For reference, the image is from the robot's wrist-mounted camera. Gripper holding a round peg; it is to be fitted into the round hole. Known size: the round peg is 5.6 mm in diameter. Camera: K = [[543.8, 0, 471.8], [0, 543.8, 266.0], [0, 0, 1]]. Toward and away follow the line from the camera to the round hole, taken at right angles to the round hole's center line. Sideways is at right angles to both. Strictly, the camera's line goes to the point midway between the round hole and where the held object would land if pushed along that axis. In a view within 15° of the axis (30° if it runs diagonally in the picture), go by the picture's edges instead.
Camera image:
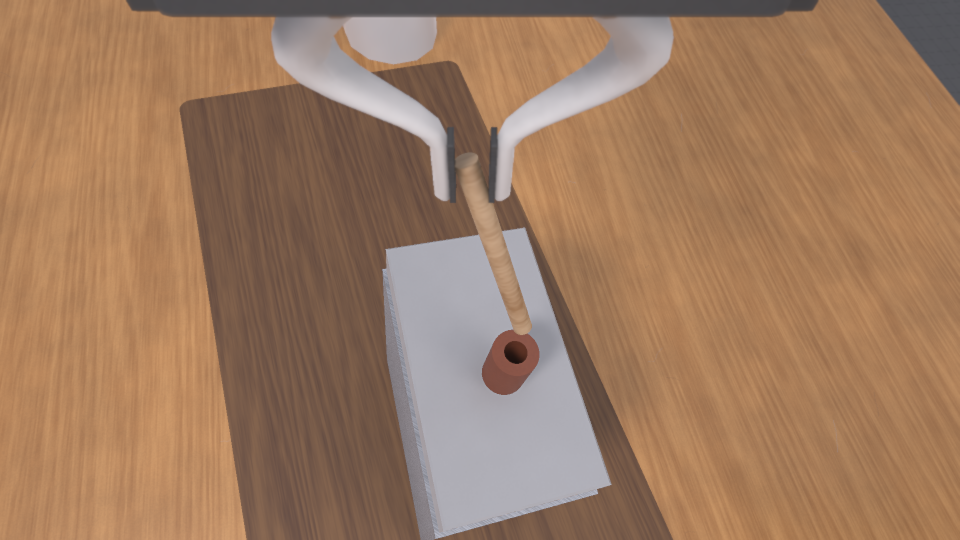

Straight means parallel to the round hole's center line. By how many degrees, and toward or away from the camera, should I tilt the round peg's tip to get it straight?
3 degrees, away from the camera.

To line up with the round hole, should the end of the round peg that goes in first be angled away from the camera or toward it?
away

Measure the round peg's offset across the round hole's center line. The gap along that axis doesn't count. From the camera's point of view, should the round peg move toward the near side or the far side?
Toward the near side.

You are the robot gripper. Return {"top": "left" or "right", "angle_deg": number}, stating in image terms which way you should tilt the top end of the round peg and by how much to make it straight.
{"top": "right", "angle_deg": 28}

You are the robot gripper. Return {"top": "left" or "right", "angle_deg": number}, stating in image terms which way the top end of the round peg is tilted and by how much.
{"top": "left", "angle_deg": 28}

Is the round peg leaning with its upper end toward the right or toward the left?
Its upper end is leaning toward the left.

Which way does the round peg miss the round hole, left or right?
left

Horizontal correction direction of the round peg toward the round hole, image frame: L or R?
R

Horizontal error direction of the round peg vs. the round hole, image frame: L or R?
L
